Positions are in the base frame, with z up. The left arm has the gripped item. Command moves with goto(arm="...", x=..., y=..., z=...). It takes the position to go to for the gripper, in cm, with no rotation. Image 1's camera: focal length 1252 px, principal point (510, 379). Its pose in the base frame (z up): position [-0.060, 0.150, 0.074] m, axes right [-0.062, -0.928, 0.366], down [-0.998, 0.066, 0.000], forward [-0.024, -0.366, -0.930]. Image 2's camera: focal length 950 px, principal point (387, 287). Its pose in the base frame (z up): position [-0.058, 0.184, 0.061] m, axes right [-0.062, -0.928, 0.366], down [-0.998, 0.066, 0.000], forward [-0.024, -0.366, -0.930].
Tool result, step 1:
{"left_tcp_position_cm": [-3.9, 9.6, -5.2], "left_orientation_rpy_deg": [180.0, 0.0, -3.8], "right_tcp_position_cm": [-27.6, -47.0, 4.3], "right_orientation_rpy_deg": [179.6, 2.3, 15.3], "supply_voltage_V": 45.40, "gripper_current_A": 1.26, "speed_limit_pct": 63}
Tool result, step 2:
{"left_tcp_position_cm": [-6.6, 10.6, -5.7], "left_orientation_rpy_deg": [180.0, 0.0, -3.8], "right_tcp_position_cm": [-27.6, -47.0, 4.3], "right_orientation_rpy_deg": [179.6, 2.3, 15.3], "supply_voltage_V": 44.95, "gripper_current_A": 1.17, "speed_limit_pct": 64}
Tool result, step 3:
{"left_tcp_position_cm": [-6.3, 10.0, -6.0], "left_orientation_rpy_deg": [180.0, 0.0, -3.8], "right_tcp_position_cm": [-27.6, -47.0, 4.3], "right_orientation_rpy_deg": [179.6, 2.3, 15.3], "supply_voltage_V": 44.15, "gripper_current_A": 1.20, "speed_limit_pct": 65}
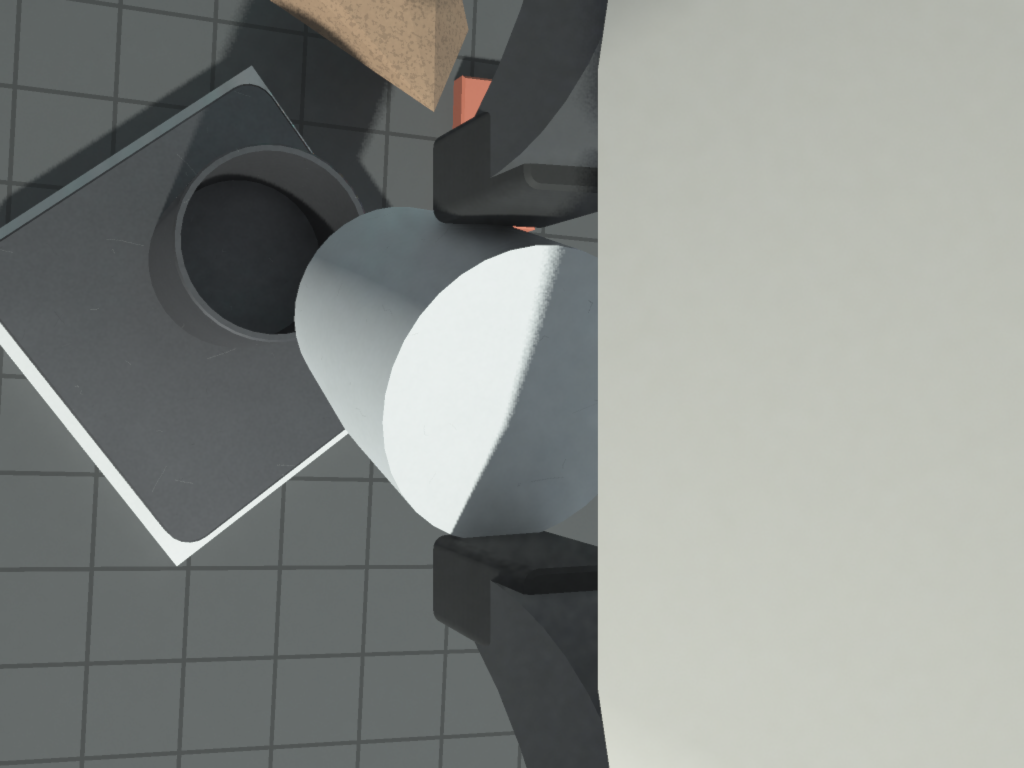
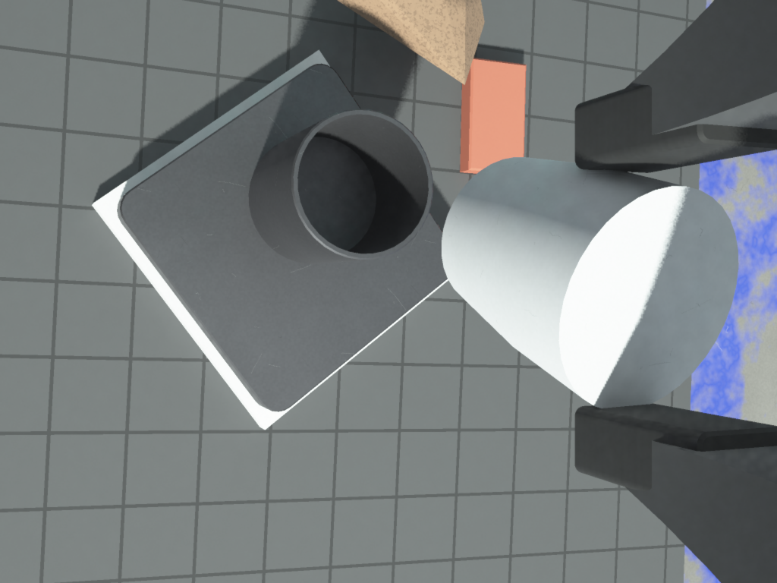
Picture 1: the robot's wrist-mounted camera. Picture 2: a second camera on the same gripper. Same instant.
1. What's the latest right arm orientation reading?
[179.6, 2.3, 15.3]
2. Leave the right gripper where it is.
goto(arm="right", x=-27.6, y=-47.0, z=4.3)
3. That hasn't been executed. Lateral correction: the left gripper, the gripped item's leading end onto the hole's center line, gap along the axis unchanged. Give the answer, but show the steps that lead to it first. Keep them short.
Now at [-6.3, 10.0, -6.0]
Move by [1.5, 0.3, 0.0]
x: -6.3 + 1.5 = -4.8
y: 10.0 + 0.3 = 10.3
z: -6.0 + 0.0 = -6.0
Answer: goto(arm="left", x=-4.8, y=10.3, z=-6.0)
